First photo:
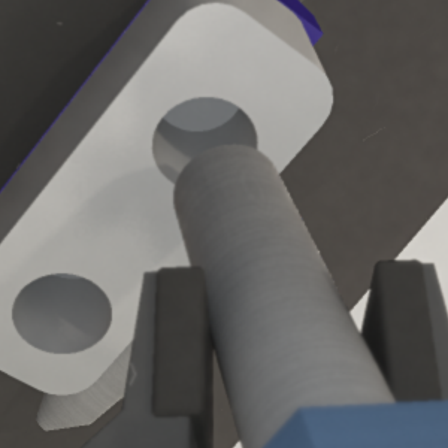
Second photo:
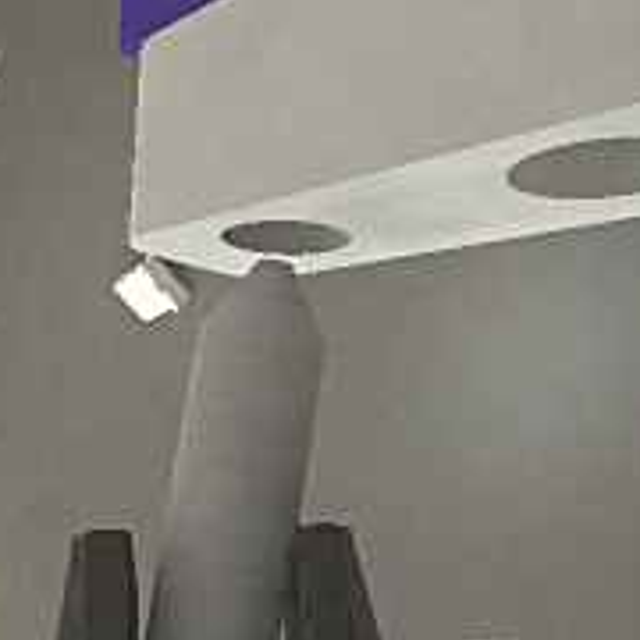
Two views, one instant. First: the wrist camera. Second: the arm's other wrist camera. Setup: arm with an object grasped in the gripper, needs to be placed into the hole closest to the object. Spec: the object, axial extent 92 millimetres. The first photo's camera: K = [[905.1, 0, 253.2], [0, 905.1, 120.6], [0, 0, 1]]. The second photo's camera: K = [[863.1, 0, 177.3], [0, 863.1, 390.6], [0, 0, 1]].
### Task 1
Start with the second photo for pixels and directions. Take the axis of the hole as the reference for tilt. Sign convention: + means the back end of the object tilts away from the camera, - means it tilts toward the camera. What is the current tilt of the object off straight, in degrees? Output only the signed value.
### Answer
-2
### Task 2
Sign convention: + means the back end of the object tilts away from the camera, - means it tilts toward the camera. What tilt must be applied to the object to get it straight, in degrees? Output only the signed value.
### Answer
+2
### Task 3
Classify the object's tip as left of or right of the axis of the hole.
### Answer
Left
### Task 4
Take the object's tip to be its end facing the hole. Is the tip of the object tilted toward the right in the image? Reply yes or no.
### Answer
yes
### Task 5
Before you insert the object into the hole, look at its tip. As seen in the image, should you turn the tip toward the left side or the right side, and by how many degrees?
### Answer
The left side, 7 degrees
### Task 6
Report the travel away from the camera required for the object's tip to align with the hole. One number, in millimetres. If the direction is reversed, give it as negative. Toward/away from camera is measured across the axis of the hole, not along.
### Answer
2
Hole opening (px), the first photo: (205, 145)
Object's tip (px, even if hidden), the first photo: (215, 162)
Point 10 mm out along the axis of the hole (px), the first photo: (208, 170)
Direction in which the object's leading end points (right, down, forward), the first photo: [-0.22, -0.43, 0.87]
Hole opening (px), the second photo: (285, 239)
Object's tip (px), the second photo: (275, 264)
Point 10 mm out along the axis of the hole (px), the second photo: (282, 303)
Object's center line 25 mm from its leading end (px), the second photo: (247, 427)
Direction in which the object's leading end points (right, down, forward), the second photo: [0.17, -0.98, 0.11]
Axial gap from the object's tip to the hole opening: 4 mm
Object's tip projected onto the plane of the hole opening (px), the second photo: (276, 236)
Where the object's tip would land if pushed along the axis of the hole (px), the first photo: (213, 151)
